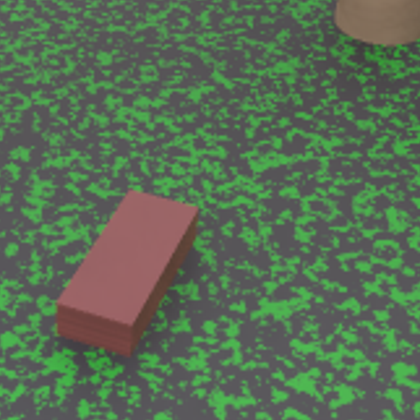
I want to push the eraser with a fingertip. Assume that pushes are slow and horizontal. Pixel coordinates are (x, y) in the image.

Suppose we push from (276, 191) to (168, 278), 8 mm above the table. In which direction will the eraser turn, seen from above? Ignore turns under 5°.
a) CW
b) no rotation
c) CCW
b
